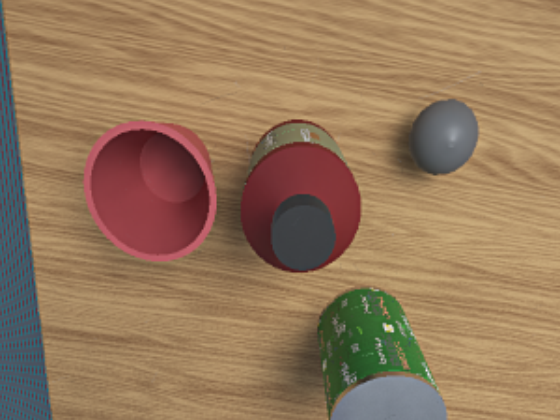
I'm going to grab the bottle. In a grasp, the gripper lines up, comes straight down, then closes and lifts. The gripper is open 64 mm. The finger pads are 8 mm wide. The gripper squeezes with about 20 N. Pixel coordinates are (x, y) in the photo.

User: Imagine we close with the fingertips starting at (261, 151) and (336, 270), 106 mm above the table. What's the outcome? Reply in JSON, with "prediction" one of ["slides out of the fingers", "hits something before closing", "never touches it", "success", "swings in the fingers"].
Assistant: {"prediction": "success"}
